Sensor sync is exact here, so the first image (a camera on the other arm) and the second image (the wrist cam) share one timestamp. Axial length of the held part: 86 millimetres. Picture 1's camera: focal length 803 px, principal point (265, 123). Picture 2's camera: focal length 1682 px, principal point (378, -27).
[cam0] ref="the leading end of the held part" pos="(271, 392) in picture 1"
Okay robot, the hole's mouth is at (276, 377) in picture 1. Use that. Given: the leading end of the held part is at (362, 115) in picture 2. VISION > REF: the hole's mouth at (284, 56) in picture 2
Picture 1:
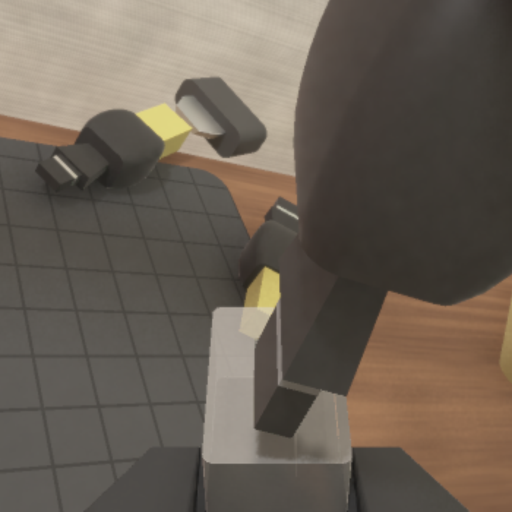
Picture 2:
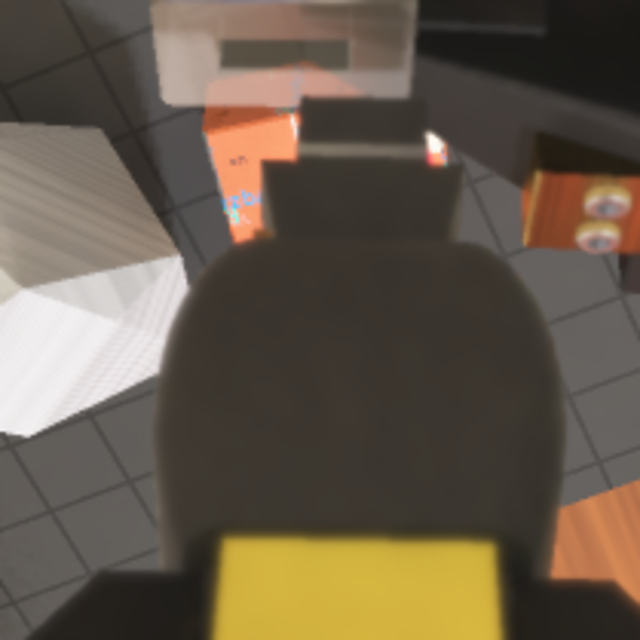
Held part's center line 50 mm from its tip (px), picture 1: (459, 52)
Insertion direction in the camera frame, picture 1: [0.00, 0.85, 0.53]
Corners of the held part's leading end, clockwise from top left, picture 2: (303, 95), (422, 98), (421, 134), (302, 131)
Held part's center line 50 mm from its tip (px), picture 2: (358, 495)
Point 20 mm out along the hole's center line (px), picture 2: (280, 224)
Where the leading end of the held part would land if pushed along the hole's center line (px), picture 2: (362, 61)
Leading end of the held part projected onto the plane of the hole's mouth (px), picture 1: (271, 427)
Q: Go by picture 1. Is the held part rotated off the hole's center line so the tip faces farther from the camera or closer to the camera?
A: Closer
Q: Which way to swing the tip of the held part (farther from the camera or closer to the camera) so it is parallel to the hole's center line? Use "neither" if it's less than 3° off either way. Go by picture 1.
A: neither
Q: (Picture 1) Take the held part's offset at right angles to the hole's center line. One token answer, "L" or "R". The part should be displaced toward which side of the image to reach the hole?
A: R
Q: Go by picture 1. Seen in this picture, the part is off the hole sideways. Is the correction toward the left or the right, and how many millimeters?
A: Toward the right, 0.6 mm
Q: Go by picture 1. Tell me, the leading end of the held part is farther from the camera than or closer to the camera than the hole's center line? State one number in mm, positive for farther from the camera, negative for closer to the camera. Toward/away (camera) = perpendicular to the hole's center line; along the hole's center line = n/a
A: -8.1
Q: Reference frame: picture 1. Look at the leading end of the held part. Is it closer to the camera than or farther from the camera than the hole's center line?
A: Closer
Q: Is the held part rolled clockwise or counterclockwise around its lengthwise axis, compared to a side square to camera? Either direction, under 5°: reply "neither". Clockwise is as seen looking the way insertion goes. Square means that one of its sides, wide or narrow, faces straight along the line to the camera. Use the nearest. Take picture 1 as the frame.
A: Counterclockwise
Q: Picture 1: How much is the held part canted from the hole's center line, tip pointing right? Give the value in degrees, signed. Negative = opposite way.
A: -21
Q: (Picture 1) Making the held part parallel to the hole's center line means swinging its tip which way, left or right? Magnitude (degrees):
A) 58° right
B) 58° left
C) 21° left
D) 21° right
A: D
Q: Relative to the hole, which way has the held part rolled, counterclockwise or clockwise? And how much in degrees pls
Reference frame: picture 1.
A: 0°
